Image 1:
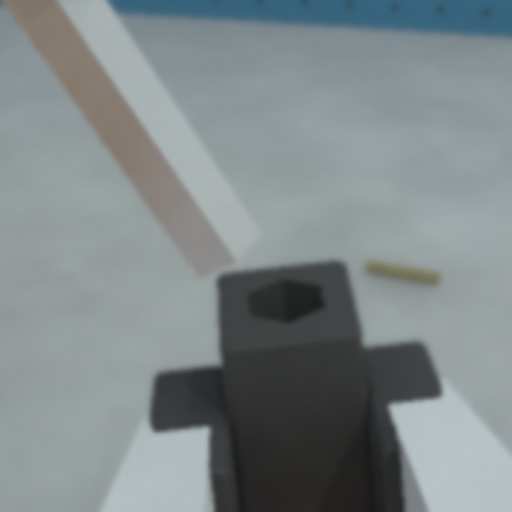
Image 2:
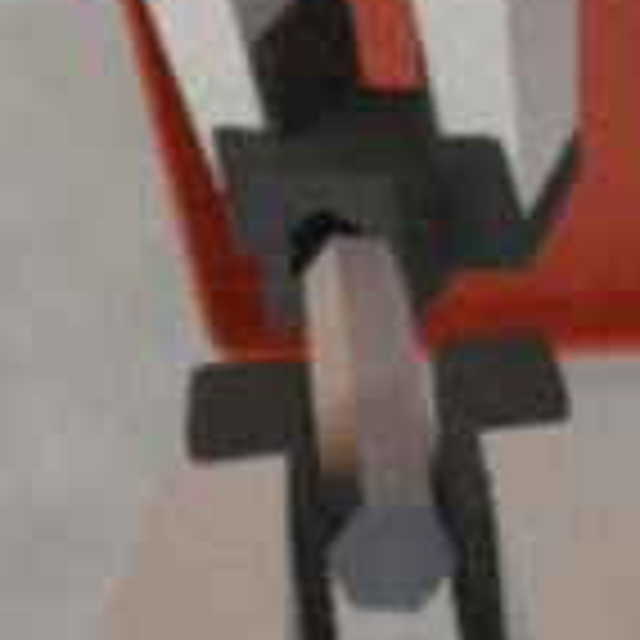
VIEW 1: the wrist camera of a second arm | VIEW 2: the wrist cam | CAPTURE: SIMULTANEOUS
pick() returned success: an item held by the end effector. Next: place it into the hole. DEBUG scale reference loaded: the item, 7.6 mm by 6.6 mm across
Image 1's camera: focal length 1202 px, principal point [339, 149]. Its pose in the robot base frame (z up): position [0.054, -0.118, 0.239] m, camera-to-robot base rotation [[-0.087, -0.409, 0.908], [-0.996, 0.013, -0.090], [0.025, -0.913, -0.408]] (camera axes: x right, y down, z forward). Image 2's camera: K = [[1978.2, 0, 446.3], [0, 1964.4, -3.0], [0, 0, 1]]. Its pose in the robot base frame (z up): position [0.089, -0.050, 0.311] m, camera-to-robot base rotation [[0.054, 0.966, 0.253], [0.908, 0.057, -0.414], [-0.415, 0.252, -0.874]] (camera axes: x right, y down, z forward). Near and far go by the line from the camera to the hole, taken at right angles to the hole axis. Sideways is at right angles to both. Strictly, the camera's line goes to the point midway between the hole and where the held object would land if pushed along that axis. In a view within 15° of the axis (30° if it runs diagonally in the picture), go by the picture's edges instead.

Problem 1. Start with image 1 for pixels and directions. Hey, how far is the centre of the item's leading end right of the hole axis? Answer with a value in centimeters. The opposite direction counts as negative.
-0.5
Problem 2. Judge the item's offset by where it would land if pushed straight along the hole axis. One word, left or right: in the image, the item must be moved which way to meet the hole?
right
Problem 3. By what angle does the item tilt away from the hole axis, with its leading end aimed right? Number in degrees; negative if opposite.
25
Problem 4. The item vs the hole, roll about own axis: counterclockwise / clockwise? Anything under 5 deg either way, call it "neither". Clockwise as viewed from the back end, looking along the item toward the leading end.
counterclockwise
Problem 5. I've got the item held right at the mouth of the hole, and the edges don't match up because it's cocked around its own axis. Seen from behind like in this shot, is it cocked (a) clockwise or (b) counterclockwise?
b
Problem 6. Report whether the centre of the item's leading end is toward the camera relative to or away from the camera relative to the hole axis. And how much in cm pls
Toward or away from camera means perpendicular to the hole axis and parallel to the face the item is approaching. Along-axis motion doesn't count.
0.1 cm toward
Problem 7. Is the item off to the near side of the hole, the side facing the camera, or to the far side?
near
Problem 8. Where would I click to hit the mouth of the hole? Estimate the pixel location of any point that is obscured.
[285, 300]
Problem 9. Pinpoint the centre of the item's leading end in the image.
[224, 248]
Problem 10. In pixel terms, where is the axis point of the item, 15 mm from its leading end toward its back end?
[131, 114]
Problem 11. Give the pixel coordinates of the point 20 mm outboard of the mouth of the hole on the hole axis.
[265, 97]
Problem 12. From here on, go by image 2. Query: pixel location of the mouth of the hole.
[329, 254]
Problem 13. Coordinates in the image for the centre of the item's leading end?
[354, 278]
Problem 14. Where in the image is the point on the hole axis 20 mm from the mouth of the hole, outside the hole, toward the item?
[220, 361]
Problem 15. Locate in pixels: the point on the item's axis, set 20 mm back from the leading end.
[369, 391]
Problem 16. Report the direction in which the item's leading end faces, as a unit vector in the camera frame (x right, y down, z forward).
[-0.09, -0.24, 0.97]
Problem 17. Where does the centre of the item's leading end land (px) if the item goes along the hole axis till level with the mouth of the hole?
[385, 245]
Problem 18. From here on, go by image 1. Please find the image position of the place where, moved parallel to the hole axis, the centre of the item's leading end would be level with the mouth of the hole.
[232, 312]
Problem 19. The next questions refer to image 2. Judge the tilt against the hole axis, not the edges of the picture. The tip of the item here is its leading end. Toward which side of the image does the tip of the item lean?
Left
